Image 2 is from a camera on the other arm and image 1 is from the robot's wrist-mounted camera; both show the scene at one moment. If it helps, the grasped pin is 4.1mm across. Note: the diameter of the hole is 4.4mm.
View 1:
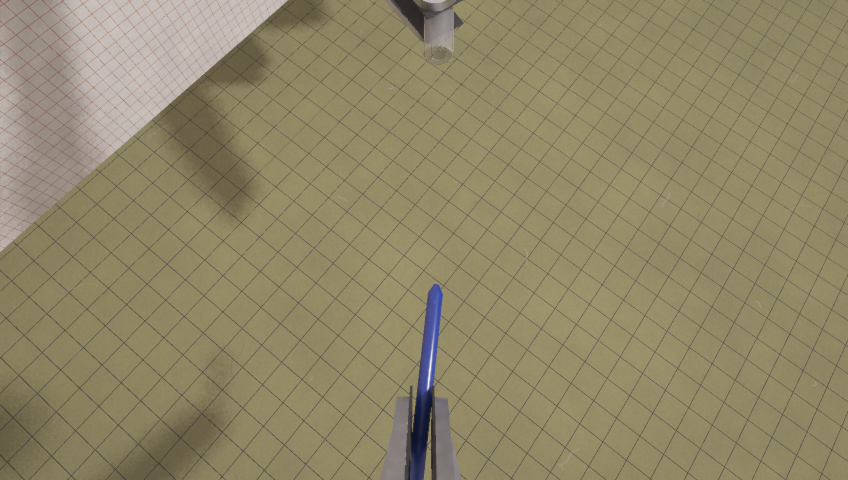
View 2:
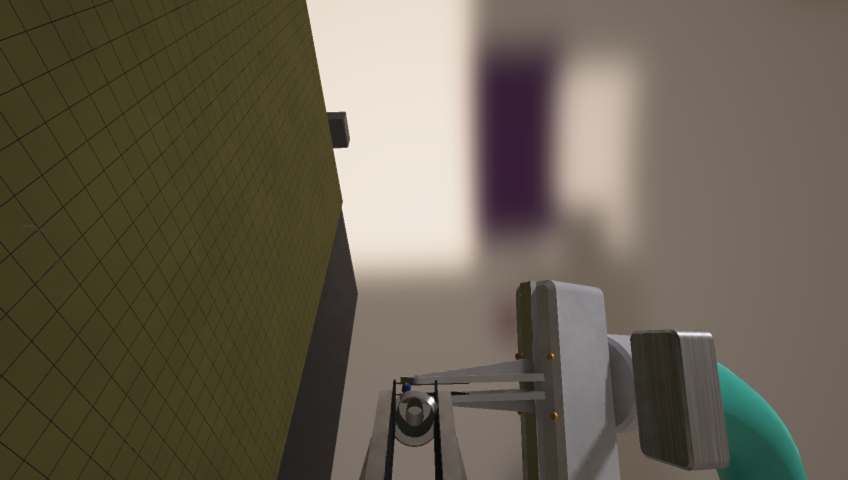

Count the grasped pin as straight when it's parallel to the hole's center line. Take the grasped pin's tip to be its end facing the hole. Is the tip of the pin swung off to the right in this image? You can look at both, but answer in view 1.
Yes.
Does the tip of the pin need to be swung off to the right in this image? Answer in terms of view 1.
No.
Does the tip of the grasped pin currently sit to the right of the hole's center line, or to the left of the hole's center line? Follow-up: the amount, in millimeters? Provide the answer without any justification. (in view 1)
0.1 mm right
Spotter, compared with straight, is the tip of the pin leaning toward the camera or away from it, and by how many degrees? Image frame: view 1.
Toward the camera, 2°
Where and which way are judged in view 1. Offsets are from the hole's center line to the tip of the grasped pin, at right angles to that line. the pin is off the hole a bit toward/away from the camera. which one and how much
away, 3.9 mm
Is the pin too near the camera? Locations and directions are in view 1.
No
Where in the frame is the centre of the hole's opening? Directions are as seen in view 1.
(438, 55)
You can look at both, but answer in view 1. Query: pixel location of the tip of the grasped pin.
(436, 284)
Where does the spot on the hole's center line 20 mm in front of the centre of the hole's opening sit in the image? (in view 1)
(437, 114)
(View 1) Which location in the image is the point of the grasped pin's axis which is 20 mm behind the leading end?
(428, 360)
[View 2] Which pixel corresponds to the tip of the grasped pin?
(406, 387)
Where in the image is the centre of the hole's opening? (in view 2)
(414, 406)
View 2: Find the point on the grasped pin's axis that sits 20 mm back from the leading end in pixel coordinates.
(405, 388)
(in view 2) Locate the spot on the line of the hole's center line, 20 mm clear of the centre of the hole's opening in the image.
(415, 399)
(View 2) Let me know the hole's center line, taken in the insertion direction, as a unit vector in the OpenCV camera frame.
[0.02, -0.25, -0.97]
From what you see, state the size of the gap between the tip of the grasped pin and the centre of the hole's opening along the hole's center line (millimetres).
69.2
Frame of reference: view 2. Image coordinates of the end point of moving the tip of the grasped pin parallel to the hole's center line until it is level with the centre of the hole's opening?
(401, 405)
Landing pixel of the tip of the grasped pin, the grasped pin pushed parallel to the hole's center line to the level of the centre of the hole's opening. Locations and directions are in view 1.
(438, 64)
